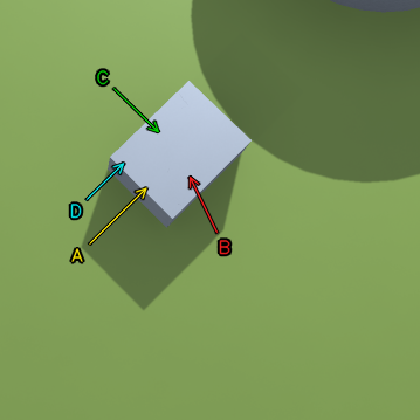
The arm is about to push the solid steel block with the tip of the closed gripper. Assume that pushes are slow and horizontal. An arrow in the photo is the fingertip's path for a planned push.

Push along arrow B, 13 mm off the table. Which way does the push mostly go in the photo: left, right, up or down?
up

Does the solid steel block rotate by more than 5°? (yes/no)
no
